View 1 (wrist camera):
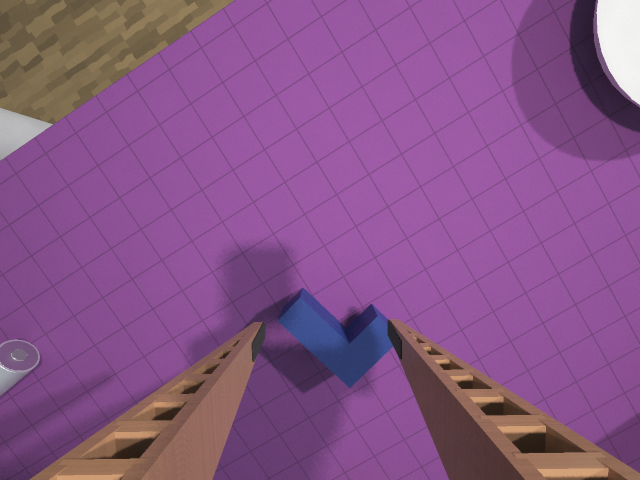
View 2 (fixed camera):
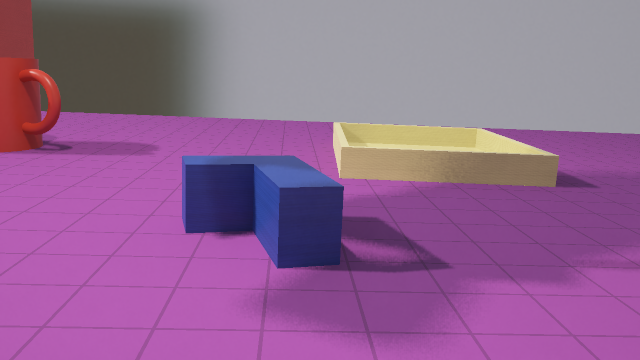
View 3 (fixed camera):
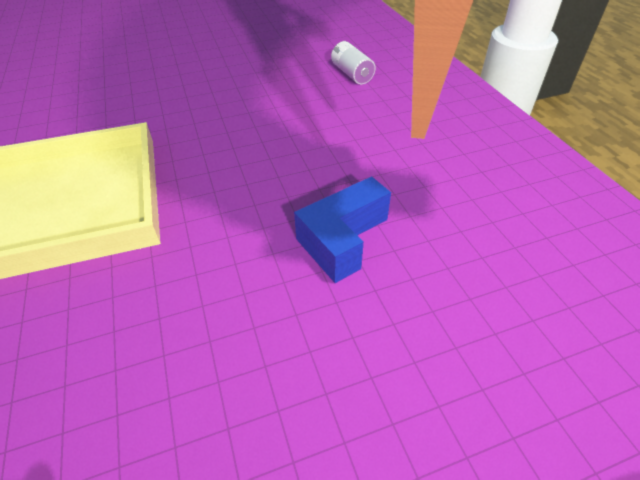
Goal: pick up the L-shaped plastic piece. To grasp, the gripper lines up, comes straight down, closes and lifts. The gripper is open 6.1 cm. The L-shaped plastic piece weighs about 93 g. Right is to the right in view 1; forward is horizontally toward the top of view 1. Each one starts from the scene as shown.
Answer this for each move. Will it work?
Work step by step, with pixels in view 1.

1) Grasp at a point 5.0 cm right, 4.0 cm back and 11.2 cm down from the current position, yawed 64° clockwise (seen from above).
Open fingertips: [366, 293] and [398, 353]
Their height above the table: 1.4 cm
Way in: clear.
The fingers overlap it by 2.0 cm from their tips.
Width at the pads: 2.8 cm
Once gripped, the pads press on it about 10° from head-on.
Weight: about 93 g
Center of mass: [338, 334], 3.9 cm horizontally from the middle of where it's gripped
The pads can hold that.
Answer: Yes

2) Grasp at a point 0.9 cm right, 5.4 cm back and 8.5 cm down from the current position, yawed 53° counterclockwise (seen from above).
Open fingertips: [313, 383] and [358, 323]
Their height above the table: 4.1 cm
Way in: clear.
Between the pads: nothing. They close 0.8 cm short of it.
Answer: No

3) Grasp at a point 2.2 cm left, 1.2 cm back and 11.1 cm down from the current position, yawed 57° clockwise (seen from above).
Open fingertips: [278, 263] and [319, 320]
Their height above the table: 1.5 cm
Way in: a finger hits the L-shaped plastic piece at [315, 332].
Answer: No

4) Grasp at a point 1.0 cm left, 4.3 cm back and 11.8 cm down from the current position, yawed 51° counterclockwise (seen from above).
Open fingertips: [293, 350] and [334, 298]
Their height above the table: 0.9 cm
Way in: clear.
The fingers overlap it by 2.5 cm from their tips.
Width at the pads: 2.7 cm
Once gripped, the pads press on it about 5° from head-on.
Weight: about 93 g
Center of mass: [338, 334], 2.1 cm horizontally from the middle of where it's gripped
The pads can hold that.
Answer: Yes

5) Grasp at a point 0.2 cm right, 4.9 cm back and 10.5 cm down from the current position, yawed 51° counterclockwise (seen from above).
Open fingertips: [305, 364] and [349, 309]
Their height above the table: 2.1 cm
Way in: clear.
The fingers overlap it by 1.2 cm from their tips.
Width at the pads: 2.7 cm
Once gripped, the pads press on it about 5° from head-on.
Weight: about 93 g
Center of mass: [338, 334], 1.0 cm horizontally from the middle of where it's gripped
The pads can hold that.
Answer: Yes

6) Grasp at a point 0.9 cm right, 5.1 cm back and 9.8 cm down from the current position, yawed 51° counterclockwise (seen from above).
Open fingertips: [313, 371] and [358, 314]
Their height above the table: 2.8 cm
Way in: clear.
The fingers overlap it by 0.5 cm from their tips.
Width at the pads: 2.7 cm
Once gripped, the pads press on it about 5° from head-on.
Weight: about 93 g
Center of mass: [338, 334], 0.9 cm horizontally from the middle of where it's gripped
The pads can hold that.
Answer: Yes
